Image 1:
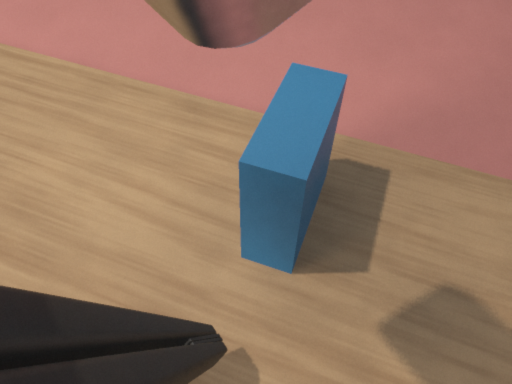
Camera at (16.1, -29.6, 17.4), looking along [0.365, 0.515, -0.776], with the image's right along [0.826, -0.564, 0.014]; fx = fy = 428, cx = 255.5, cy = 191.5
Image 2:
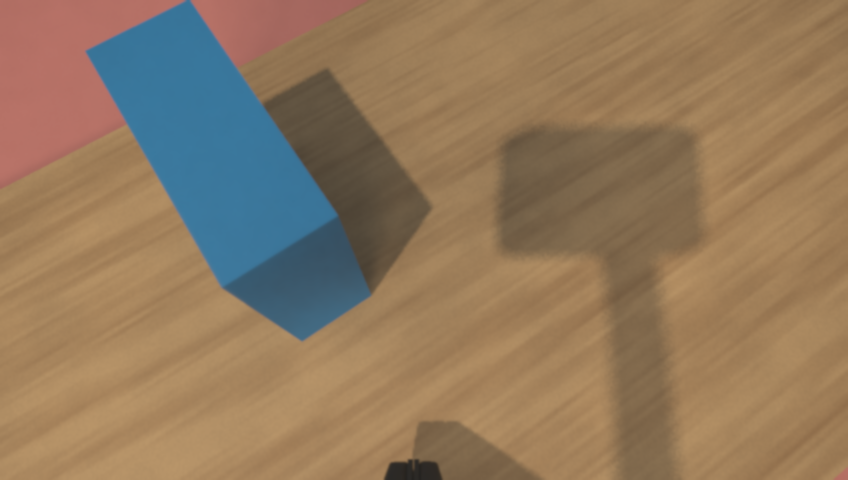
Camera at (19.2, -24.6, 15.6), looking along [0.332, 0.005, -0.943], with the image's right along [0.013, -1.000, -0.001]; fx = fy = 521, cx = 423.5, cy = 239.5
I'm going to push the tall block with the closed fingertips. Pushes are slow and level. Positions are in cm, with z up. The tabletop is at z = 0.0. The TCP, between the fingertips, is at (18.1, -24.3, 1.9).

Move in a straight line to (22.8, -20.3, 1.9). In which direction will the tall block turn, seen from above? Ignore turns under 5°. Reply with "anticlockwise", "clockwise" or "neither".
clockwise

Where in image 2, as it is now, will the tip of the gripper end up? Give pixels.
(269, 281)

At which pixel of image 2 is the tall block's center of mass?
(253, 195)

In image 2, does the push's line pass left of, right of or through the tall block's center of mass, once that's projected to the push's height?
Left of it
